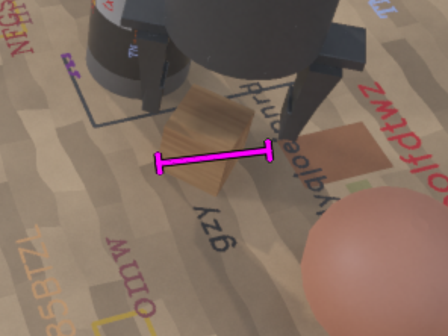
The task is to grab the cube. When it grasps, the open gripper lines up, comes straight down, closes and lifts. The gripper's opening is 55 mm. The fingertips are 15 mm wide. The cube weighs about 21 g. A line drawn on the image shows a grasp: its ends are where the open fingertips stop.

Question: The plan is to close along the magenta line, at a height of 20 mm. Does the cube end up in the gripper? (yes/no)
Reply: no
